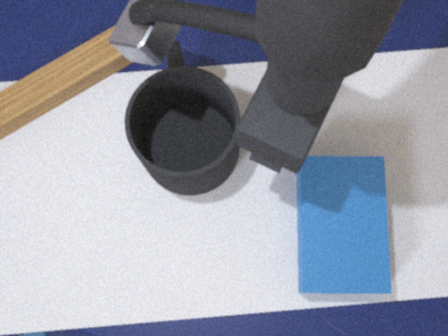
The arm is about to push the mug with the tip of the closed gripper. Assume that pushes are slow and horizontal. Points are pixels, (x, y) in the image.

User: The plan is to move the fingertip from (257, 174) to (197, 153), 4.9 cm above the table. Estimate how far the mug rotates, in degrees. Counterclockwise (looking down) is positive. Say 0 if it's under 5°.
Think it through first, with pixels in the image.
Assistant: In the image, it goes mostly left.
The center of mass is at (186, 130). Projected to the push's height, it's at (185, 124).
The push's line passes below the center of mass.
Pushing left, below the center of mass, turns it clockwise.
Answer: -8
